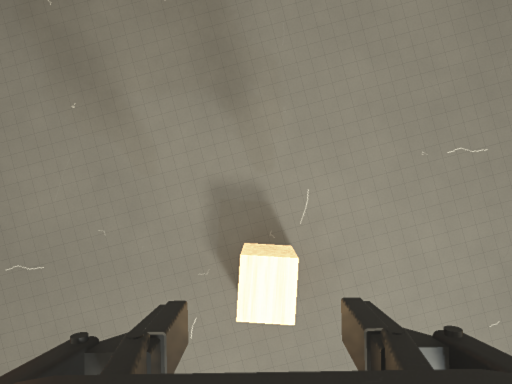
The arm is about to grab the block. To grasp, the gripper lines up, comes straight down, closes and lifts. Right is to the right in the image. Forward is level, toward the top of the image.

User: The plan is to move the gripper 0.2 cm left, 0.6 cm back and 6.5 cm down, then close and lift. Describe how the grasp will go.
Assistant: It's held firmly, and lifts cleanly.

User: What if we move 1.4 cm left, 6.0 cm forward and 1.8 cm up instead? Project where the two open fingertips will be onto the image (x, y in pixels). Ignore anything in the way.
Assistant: [133, 153] and [309, 149]

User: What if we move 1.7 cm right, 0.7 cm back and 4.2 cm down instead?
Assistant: [240, 305] and [357, 303]
